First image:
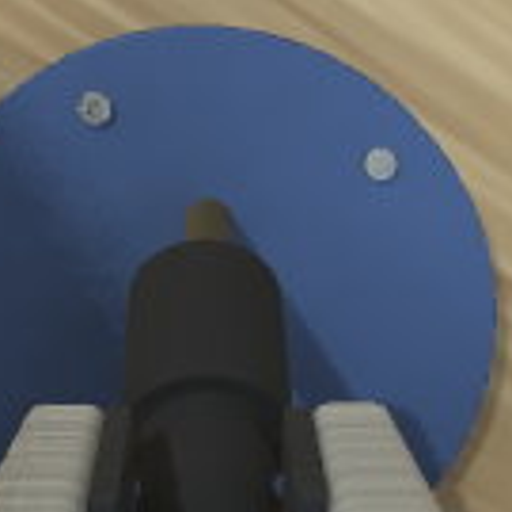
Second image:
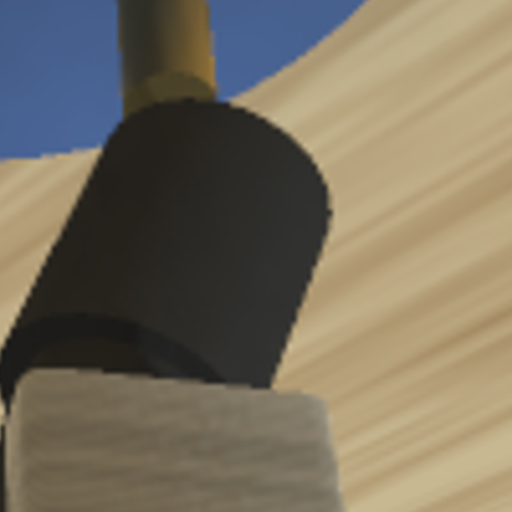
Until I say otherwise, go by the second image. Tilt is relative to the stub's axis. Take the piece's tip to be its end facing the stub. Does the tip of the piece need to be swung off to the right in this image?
No.

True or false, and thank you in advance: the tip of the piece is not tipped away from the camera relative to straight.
False

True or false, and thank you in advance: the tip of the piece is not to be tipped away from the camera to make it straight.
True

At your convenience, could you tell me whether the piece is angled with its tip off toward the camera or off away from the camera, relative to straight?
Away

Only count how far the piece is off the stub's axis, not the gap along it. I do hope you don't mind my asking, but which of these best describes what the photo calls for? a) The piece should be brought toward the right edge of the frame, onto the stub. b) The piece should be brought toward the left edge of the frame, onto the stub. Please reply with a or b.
b

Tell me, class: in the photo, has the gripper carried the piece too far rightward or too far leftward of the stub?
It has carried it too far rightward.
